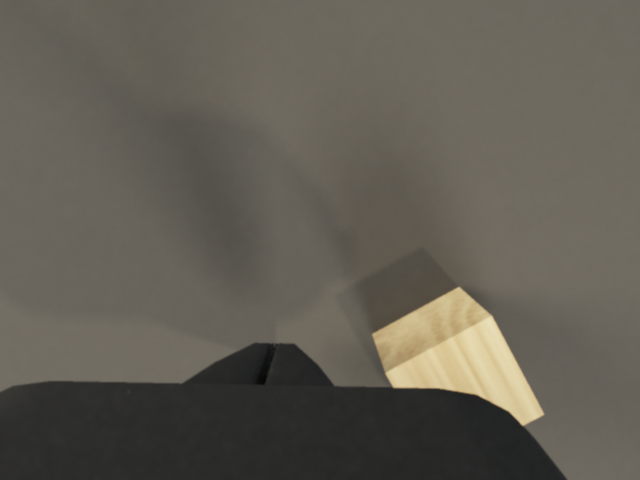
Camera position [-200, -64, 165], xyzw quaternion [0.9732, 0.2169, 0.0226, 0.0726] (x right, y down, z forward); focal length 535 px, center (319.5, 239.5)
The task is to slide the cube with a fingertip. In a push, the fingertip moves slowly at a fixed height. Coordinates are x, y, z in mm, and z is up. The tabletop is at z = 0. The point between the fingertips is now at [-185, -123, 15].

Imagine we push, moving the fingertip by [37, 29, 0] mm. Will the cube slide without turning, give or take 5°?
No
